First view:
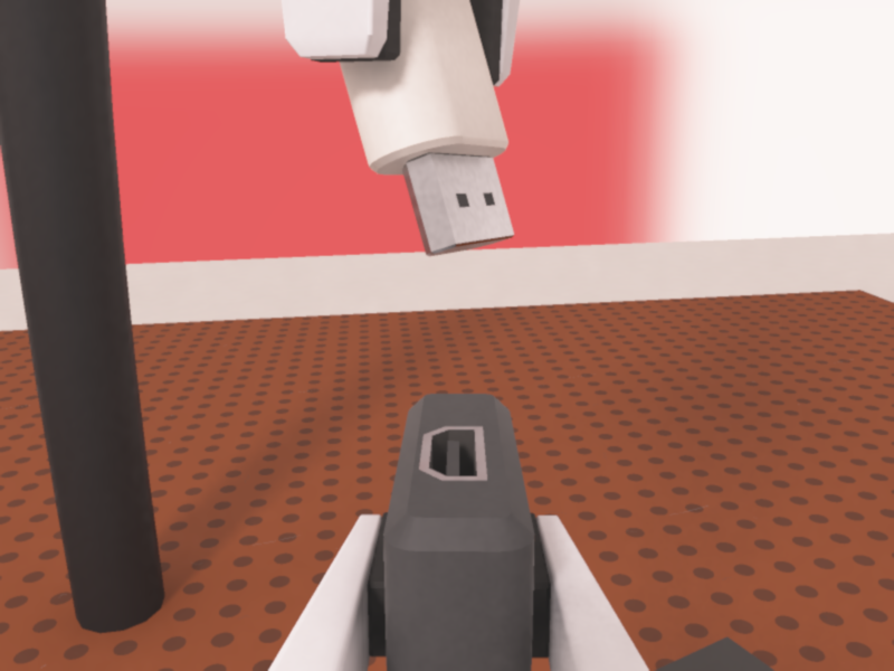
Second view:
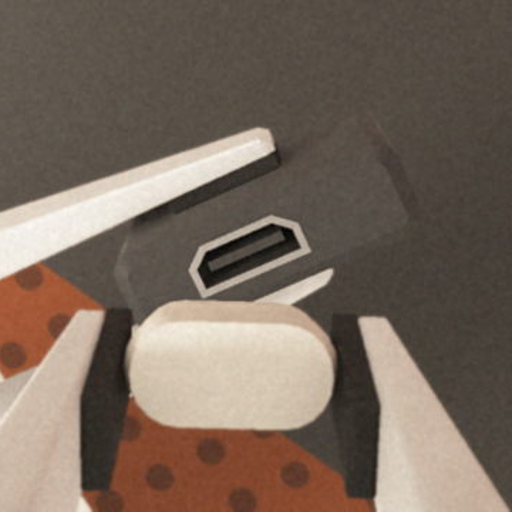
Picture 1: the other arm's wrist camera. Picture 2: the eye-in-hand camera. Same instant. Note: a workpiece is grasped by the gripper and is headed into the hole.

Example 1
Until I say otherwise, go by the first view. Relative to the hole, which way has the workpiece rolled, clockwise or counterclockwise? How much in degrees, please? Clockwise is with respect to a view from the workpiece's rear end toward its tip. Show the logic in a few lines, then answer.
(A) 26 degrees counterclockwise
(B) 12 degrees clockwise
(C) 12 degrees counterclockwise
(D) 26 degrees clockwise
Across its tip, its midline runs from (449, 253) to (488, 241)
Matched to the hole, that would run from (447, 253) to (490, 241)
So it's rolled about 26° clockwise
So: D
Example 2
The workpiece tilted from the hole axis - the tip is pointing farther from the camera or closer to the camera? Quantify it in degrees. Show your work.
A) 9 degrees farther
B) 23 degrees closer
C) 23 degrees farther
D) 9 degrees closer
If it were straight, the workpiece would be seen about 84° from end-on
It's seen about 93° from end-on
Its rear end leans 93 - 84 = 9° farther from the camera, so its tip points closer to the camera
So: D
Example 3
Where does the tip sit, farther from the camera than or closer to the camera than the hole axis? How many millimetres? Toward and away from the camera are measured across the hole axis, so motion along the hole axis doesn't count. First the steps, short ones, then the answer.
The first view: tip at (468, 247), hole at (453, 451)
The second view: tip at (229, 339), hole at (246, 253)
Let g be the gap along the axis, d the offset away from the first view's camera, and s the offset to the right in the first view
s ≈ 1.6 mm
In the first view it looks 20.3 mm out along the axis: 0.94 g + 0.35 d = 20.3
In the second view it looks -1.7 mm across the axis (right is positive): 0.9 d + 0.44 s = -1.7
Solving: g = 22.6 mm, d = -2.7 mm
So: closer, 2.7 mm
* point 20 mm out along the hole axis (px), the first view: (452, 271)
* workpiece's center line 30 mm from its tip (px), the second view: (231, 373)
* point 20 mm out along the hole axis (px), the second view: (244, 309)
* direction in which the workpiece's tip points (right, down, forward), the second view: [0.00, 0.15, 0.99]
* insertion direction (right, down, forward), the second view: [0.04, -0.17, 0.99]
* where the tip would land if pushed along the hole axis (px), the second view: (233, 270)
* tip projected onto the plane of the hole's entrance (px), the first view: (467, 460)
